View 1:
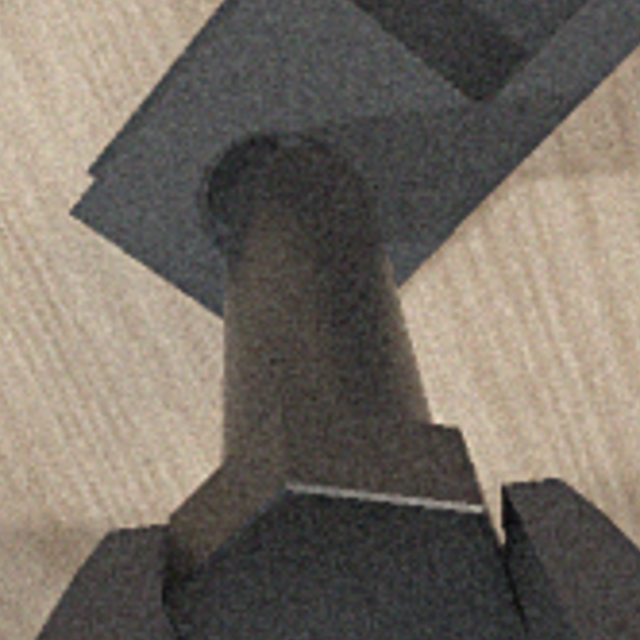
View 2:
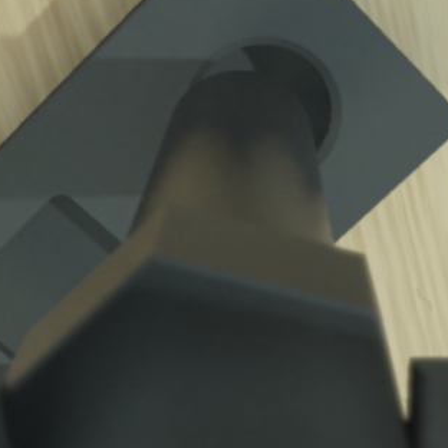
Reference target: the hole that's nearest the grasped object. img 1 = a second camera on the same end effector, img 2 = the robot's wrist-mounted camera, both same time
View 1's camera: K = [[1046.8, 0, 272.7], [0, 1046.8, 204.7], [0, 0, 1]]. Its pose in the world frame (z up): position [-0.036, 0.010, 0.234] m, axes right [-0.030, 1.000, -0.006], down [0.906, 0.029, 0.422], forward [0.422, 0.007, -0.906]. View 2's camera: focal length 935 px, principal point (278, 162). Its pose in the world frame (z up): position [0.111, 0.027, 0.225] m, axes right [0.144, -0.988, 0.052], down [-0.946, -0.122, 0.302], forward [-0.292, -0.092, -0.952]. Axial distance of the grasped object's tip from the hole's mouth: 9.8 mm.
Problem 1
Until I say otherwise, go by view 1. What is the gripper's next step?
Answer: Swing the grasped object's rear end 2 degrees left, pivoting on its tip. Shift the grasped object 5.0 mm left and 3.0 mm away from the camera. Then slide it straight in.
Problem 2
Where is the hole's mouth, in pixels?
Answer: (276, 203)
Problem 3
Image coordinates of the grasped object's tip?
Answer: (299, 209)
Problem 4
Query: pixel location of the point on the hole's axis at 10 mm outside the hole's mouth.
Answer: (276, 223)
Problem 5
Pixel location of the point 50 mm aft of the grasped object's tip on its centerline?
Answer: (315, 337)
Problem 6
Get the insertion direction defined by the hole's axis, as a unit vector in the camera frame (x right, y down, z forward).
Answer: [0.01, -0.42, 0.91]
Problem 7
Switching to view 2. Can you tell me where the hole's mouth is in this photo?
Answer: (263, 114)
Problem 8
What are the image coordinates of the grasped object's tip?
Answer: (240, 138)
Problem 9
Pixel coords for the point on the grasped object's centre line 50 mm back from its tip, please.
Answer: (233, 225)
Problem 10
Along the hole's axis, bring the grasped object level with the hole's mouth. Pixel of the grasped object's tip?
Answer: (239, 126)
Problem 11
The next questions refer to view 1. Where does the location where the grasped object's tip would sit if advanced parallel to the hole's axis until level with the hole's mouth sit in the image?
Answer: (298, 190)
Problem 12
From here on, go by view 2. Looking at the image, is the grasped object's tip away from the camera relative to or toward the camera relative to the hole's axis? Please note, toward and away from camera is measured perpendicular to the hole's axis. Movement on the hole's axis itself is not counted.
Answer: Away
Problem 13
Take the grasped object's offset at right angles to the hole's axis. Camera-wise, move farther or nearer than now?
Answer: Nearer
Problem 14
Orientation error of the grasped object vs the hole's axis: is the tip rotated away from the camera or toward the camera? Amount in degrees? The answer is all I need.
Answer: 0 degrees
